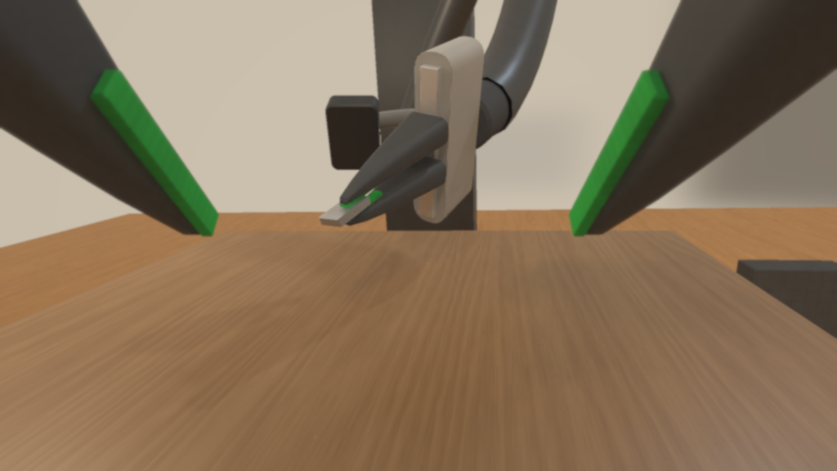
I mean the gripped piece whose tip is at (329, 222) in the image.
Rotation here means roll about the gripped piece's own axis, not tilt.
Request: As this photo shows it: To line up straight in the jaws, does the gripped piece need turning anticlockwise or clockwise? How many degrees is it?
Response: Clockwise, 13°

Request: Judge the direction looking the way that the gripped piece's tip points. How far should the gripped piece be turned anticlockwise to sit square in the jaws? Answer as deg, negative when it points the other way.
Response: 13

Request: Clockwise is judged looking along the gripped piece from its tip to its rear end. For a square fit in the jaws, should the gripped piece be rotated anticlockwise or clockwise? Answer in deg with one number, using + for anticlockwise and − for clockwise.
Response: -13

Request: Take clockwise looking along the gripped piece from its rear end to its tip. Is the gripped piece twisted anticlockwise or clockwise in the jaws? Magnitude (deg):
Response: Clockwise, 13°
